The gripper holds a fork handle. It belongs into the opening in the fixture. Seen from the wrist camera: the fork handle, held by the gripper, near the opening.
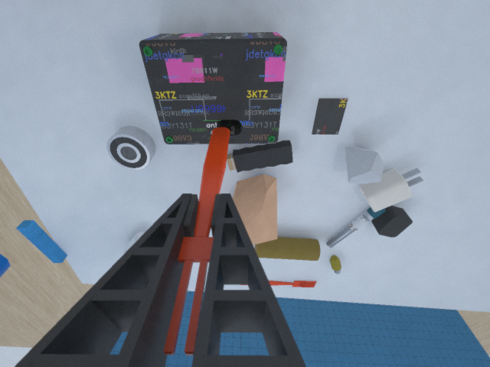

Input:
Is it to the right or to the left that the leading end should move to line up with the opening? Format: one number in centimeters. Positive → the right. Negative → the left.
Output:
0.5
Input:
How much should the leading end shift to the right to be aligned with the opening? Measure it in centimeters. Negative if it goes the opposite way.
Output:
0.5
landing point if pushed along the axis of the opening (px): (221, 128)
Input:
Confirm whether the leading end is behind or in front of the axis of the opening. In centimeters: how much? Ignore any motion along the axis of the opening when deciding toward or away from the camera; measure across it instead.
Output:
behind, 0.1 cm
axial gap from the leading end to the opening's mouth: 0.2 cm
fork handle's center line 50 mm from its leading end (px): (214, 167)
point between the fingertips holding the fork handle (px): (207, 201)
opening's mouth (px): (229, 127)
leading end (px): (221, 129)
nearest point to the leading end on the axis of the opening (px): (229, 129)
